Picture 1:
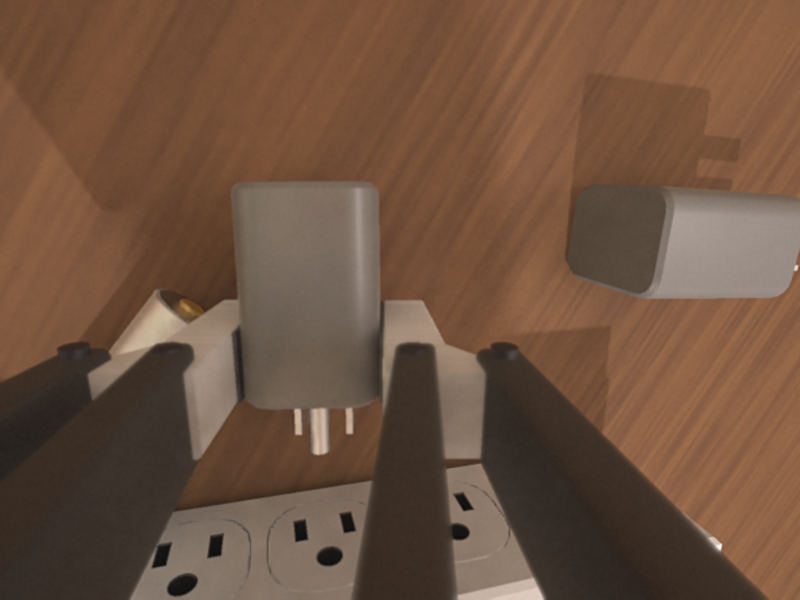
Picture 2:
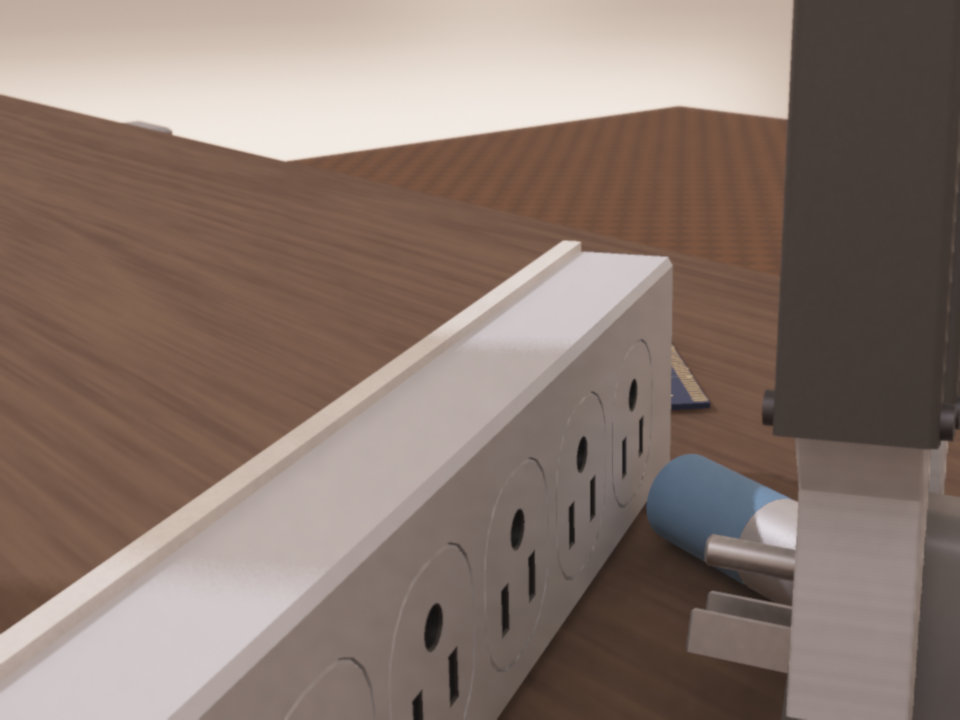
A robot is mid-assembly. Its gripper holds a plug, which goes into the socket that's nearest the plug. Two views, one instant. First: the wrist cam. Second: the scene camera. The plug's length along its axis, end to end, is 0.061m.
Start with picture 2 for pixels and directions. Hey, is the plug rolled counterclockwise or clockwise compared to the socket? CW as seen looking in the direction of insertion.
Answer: clockwise

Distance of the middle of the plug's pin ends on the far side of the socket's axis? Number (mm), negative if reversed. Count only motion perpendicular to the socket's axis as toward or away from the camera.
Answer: -0.2
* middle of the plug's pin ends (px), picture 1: [323, 439]
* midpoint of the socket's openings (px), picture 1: [326, 539]
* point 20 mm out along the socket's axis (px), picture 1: [324, 472]
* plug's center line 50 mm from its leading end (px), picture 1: [315, 234]
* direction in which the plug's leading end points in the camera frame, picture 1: [0.01, 0.98, 0.19]
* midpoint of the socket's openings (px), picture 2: [518, 563]
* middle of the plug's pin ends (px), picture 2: [702, 587]
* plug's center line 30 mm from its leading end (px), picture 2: [906, 627]
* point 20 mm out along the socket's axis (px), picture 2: [641, 581]
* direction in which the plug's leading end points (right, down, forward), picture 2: [-0.93, -0.14, 0.33]
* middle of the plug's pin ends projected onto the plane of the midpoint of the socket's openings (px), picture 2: [518, 561]
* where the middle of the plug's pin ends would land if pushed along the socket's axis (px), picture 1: [326, 540]
